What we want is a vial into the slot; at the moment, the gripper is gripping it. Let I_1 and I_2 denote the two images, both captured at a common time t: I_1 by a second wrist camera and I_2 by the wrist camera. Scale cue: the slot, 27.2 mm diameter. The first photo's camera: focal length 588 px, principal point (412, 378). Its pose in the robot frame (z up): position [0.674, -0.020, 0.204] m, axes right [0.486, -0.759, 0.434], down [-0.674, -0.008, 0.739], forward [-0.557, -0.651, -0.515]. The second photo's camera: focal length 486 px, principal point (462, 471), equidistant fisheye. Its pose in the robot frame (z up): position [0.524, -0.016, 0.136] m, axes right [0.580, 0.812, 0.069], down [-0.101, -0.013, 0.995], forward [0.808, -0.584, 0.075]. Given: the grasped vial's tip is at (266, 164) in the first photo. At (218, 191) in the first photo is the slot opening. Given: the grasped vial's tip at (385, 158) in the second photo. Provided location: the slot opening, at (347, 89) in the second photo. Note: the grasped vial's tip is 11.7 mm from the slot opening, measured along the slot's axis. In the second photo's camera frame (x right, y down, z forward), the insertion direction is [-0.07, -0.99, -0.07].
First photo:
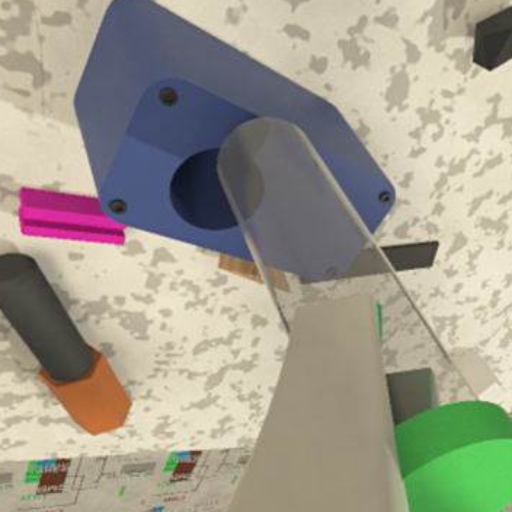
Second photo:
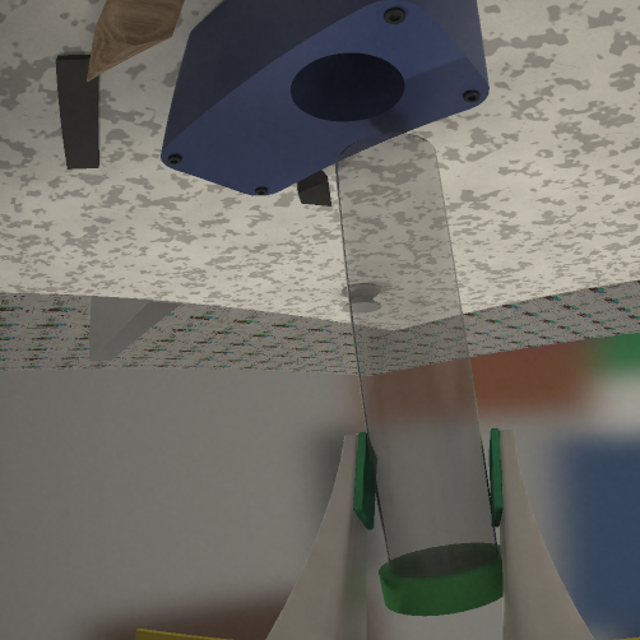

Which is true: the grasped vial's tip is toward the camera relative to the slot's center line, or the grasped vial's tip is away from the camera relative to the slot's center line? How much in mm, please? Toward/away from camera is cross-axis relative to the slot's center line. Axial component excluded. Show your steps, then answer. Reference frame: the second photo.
The second photo: tip at (385, 158), slot at (347, 89)
The first photo: tip at (266, 164), slot at (218, 191)
Let g be the gap along the axis, d the offset away from the second photo's camera, and s the offset to the right in the second photo
s ≈ 9.5 mm
In the second photo it looks 18.8 mm out along the axis: 0.75 g + 0.66 d - 0.03 s = 18.8
In the first photo it looks 14.5 mm across the axis (right is positive): 0.99 d - 0.11 s = 14.5
Solving: g = 11.6 mm, d = 15.7 mm
Answer: away, 15.7 mm
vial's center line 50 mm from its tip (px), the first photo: (327, 276)
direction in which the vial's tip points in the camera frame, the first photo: [-0.41, -0.70, 0.58]
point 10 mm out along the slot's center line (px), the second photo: (346, 120)
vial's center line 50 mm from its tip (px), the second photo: (409, 339)
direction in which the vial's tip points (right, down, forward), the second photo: [-0.15, -0.99, -0.08]
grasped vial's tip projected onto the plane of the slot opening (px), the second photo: (385, 124)
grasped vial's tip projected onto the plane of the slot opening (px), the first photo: (253, 140)

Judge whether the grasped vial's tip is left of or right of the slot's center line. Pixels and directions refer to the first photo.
right
